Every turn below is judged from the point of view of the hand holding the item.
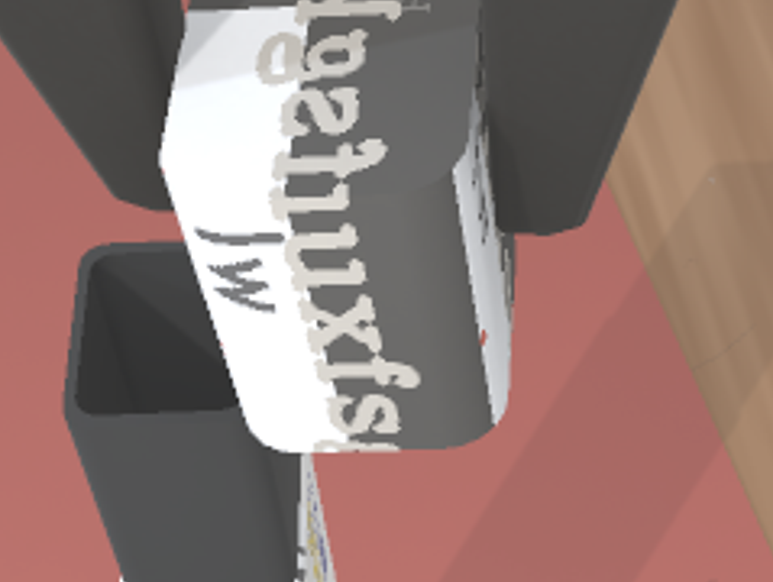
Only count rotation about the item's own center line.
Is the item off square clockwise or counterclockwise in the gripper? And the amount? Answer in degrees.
Counterclockwise, 4°

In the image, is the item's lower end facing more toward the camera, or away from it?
Away
